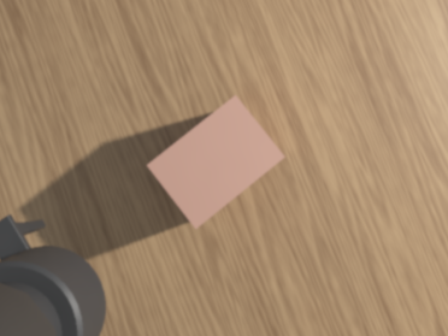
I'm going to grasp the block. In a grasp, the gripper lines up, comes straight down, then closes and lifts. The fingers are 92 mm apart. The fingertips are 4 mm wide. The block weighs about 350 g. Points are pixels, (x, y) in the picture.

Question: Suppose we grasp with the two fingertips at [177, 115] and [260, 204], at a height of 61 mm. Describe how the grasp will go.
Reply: It's held firmly, and lifts cleanly.
